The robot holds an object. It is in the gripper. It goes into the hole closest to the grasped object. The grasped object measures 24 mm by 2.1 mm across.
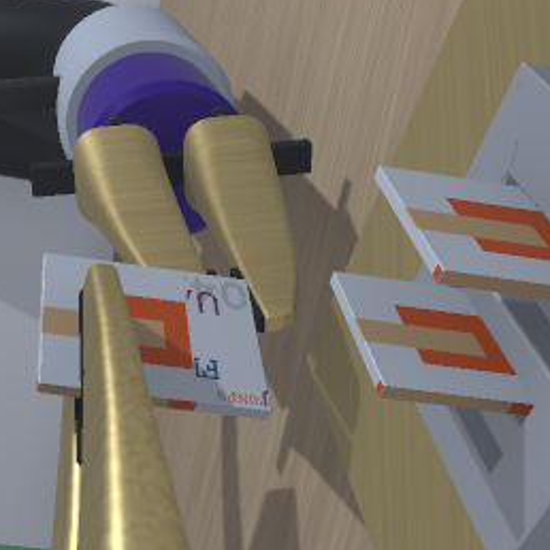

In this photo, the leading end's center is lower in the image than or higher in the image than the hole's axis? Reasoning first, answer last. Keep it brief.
Leading end at (256, 345), hole at (455, 393)
Gap along the axis ≈ 30.9 mm
Pushed straight in, it lands at (455, 371)
Its miss has a component of 22.4 px up in the image
Scale that way ≈ 6.83 px/mm
Offset = 22.4 / 6.83 = 3.3 mm
=> higher

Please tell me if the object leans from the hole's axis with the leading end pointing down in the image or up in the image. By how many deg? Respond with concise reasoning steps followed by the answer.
Leading end at (256, 345)
30 mm back along its center line: (54, 319)
If it were straight, that would be at (54, 319)
The difference has a component of 0.0 px up in the image
At about 7.08 px/mm, that's 0.0 / 7.08 = 0.0 mm
Its rear end leans asin(0.0 / 30) = 0° that way
=> 0°

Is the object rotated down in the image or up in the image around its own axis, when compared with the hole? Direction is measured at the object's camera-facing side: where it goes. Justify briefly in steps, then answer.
Across its leading end, its midline runs from (245, 284) to (270, 415)
Matched to the hole, that would run from (241, 293) to (274, 406)
So it's rolled about 9° down in the image
=> down

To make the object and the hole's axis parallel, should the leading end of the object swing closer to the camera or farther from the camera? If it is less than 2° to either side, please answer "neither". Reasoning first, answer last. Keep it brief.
If it were straight, the object would be seen about 71° from end-on
It's seen about 71° from end-on
Its rear end leans 71 - 71 = 0°
=> neither

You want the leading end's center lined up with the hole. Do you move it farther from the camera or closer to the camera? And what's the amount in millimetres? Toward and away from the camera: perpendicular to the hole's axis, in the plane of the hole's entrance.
0.1 mm closer
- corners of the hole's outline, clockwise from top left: (428, 324), (500, 453), (486, 474), (418, 343)
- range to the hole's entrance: 14.6 cm
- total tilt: 0°
